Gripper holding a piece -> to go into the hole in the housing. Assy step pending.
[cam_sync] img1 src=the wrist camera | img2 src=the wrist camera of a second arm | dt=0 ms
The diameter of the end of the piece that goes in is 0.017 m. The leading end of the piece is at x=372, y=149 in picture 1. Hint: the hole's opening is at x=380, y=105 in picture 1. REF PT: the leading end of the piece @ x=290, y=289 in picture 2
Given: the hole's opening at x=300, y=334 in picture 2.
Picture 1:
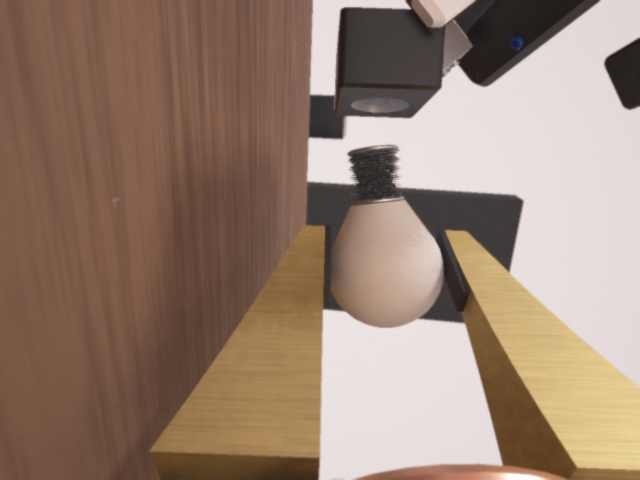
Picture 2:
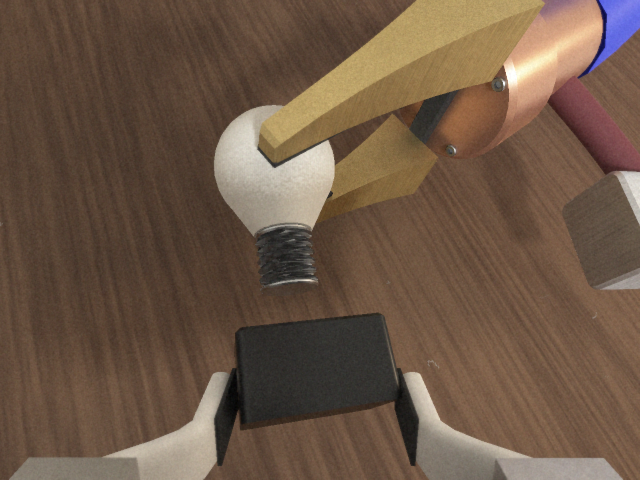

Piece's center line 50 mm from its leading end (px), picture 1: x=387, y=304
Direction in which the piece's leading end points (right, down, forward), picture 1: [-0.11, -0.99, -0.08]
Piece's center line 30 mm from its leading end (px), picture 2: x=278, y=193
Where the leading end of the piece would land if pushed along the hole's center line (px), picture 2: x=296, y=336
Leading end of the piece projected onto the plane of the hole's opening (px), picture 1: x=374, y=106

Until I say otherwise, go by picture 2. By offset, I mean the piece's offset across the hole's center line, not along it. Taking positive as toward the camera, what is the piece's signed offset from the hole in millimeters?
-1 mm

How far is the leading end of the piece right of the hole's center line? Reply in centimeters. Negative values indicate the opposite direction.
-0.1

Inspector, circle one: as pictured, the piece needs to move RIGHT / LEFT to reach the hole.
Right

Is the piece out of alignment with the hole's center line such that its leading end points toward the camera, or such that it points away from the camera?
Away

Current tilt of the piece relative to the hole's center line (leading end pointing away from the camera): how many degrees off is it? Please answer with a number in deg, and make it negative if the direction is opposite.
8

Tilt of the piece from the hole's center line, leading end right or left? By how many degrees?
Left, 1°
